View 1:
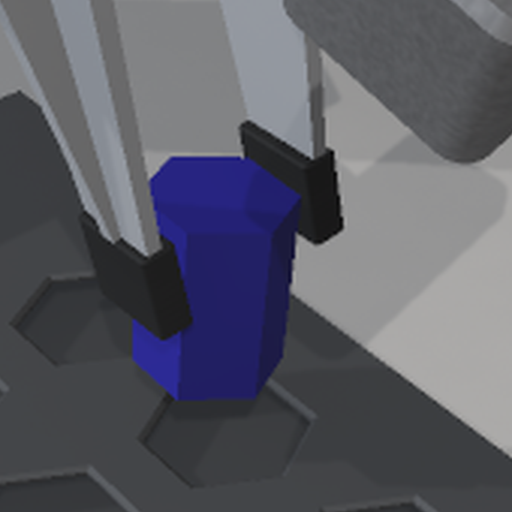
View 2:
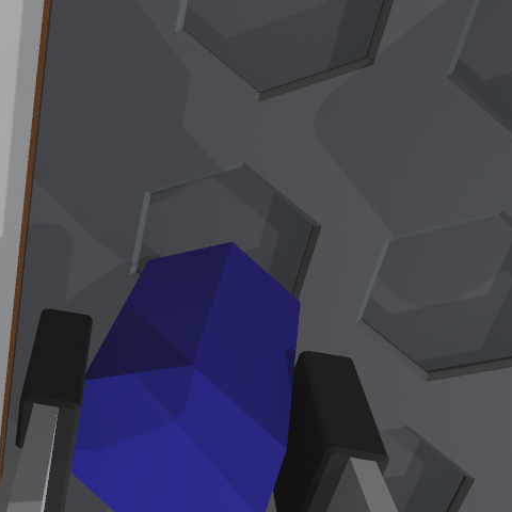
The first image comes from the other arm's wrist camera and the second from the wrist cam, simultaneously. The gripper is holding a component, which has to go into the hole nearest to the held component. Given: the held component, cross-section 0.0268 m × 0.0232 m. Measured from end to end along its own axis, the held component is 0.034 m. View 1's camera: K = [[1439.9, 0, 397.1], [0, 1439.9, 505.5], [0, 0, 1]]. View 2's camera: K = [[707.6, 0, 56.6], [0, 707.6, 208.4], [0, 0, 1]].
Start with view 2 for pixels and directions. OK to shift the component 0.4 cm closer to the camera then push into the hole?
No. Tilt the component's back end 7.0° right and 3.7° farther from the camera, pivoting on its leading end. Then make that move, and push it straight in.
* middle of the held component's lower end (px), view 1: (208, 358)
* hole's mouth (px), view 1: (228, 427)
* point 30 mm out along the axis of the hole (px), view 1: (216, 296)
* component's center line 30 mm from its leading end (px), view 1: (219, 212)
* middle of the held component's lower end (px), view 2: (212, 317)
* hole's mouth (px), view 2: (220, 251)
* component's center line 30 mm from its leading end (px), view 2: (174, 440)
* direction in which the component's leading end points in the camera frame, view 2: [0.34, -0.35, 0.87]
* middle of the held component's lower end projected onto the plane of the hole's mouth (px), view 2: (215, 273)
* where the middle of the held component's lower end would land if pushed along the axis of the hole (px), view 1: (214, 415)
